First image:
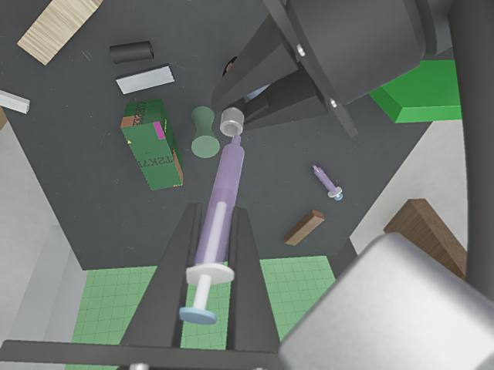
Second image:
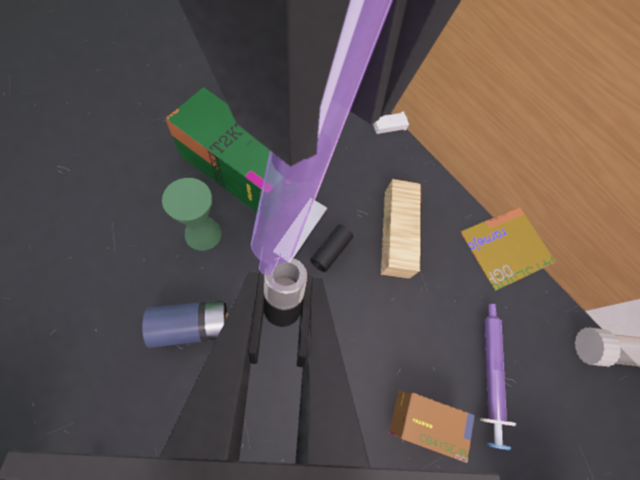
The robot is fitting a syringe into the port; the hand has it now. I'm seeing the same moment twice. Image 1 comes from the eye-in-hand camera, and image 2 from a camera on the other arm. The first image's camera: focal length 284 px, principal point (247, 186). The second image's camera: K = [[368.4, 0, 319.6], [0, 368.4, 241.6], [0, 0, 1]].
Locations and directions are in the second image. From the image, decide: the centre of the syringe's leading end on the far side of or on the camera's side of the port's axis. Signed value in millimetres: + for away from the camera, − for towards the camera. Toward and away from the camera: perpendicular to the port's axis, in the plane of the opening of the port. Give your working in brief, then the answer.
The second image: tip at (266, 268), port at (285, 273)
The first image: tip at (237, 137), port at (231, 129)
Let g be the gap along the axis, d the offset away from the second image's camera, and s the offset to the right in the second image
s ≈ -5.8 mm
In the second image it looks 1.0 mm out along the axis: 0.53 g + 0.85 d + 0.04 s = 1.0
In the first image it looks 3.9 mm across the axis (right is positive): -0.67 d - 0.74 s = 3.9
Solving: g = 1.4 mm, d = 0.6 mm
Answer: 0.6
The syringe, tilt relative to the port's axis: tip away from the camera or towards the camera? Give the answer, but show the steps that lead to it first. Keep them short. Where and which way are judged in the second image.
If it were straight, the syringe would be seen about 33° from end-on
It's seen about 31° from end-on
Its tail end leans 33 - 31 = 2° towards the camera, so its tip points away from the camera
Answer: away
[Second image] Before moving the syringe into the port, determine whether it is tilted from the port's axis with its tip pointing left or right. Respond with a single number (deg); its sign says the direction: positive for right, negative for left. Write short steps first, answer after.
Tip at (266, 268)
30 mm back along its center line: (286, 202)
If it were straight, that would be at (268, 196)
The difference has a component of 18.4 px right
At about 4.43 px/mm, that's 18.4 / 4.43 = 4.2 mm
Its tail end leans asin(4.2 / 30) = 8° that way, so its tip points left
Answer: -8
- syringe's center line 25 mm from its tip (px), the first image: (230, 168)
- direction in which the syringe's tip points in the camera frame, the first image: [0.12, -0.75, 0.65]
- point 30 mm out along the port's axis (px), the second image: (292, 204)
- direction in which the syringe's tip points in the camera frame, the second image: [-0.26, 0.55, 0.79]
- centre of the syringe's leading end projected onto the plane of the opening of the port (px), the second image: (266, 271)
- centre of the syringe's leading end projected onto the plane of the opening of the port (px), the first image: (237, 135)
